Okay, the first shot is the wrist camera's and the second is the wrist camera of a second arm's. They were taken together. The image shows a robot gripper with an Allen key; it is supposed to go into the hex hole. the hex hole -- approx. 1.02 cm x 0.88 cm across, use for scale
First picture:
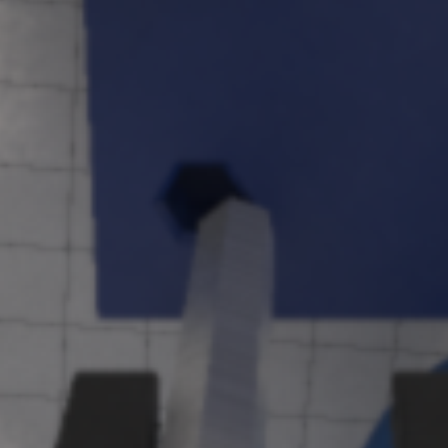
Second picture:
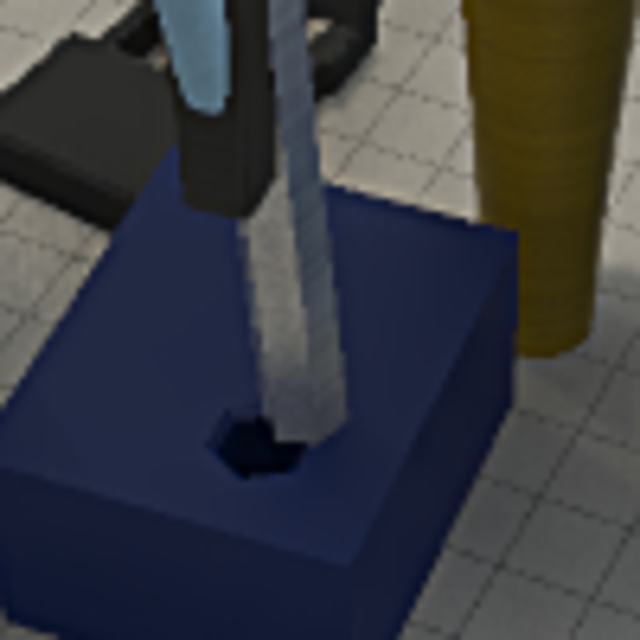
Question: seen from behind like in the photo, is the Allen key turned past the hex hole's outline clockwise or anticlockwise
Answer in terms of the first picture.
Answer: clockwise

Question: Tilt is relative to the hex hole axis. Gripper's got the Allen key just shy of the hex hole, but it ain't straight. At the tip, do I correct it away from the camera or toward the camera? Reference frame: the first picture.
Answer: Toward

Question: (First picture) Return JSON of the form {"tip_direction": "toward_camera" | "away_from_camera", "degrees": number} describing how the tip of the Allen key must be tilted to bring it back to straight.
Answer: {"tip_direction": "toward_camera", "degrees": 3}

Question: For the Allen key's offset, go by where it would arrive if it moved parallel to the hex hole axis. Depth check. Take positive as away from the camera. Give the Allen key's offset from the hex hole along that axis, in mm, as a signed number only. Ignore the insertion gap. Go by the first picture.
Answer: +3

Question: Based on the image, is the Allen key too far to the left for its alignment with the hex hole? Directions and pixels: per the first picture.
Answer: No

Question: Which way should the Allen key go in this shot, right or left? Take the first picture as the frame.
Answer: It should go left.

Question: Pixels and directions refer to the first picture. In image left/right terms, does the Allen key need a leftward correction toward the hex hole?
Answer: Yes
